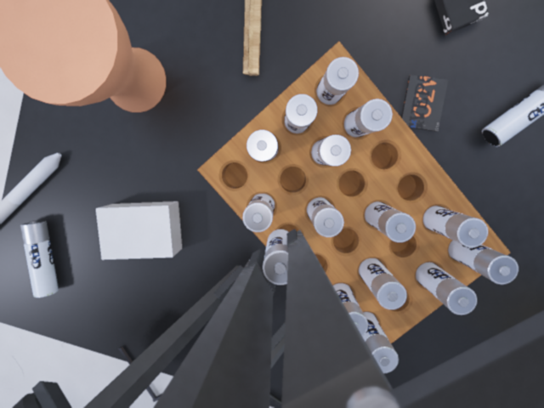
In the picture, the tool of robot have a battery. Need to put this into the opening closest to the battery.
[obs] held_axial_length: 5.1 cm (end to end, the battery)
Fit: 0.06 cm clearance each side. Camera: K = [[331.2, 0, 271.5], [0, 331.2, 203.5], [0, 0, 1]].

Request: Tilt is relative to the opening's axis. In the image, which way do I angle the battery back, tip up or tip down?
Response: Tip up
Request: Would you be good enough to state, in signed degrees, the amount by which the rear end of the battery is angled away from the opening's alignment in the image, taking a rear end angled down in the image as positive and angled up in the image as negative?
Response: -2.3°
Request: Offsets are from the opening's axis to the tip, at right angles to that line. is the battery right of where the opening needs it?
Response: no
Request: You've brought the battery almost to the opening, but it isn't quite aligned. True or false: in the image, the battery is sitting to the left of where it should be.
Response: True
